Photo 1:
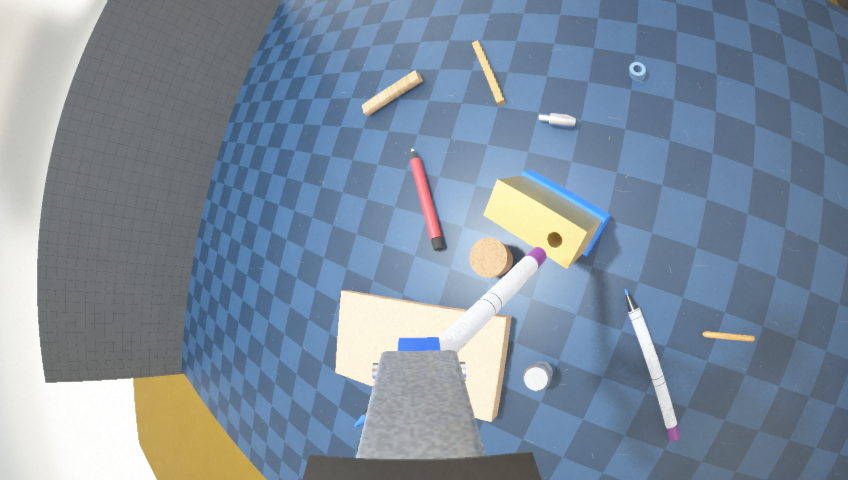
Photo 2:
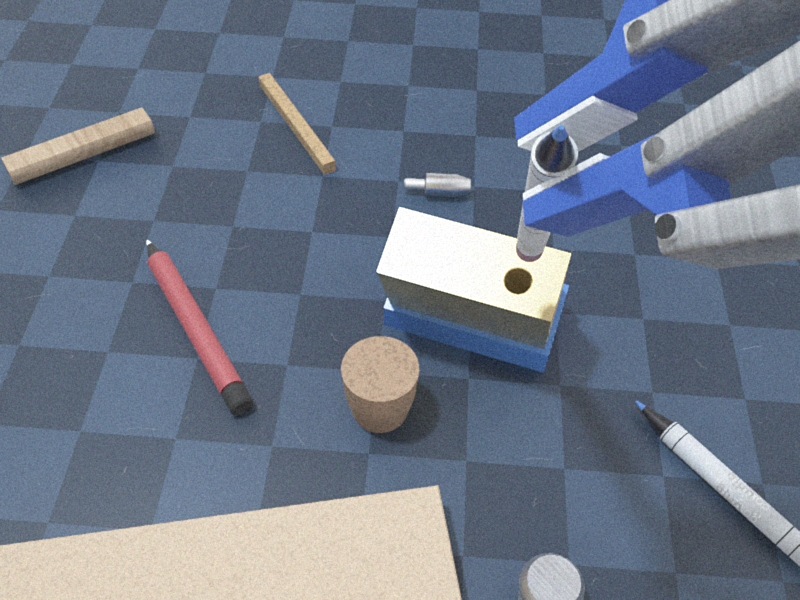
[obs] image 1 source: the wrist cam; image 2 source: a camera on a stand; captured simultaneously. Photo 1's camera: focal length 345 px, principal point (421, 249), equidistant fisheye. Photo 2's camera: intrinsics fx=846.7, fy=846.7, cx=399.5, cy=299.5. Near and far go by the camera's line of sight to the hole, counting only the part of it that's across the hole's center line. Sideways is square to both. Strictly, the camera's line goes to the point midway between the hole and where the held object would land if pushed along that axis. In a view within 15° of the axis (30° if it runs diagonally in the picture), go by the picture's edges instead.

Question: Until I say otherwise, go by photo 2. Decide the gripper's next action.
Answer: Tilt the gripped pen's tail end 10° away from the camera, pivoting on its leading end. Move the gripped pen 3 mm left and 1 mm toward the camera. Then push it straight in.

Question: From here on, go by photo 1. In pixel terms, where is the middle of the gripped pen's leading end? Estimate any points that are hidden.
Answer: (539, 254)

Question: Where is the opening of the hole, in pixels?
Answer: (554, 240)

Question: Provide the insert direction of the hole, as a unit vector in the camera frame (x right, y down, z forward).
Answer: [0.66, -0.24, 0.72]

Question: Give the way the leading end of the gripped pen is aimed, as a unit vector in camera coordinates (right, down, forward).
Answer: [0.65, -0.40, 0.65]

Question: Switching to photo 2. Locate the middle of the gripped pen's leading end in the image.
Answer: (529, 249)

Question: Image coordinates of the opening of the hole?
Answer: (518, 280)

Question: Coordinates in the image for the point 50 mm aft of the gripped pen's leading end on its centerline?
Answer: (537, 217)

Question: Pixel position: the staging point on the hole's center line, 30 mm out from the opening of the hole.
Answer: (520, 253)

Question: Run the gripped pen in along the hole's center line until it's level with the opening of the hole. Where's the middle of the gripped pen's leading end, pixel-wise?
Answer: (526, 279)

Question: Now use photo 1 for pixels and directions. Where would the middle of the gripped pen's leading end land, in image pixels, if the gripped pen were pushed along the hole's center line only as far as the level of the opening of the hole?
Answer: (558, 240)
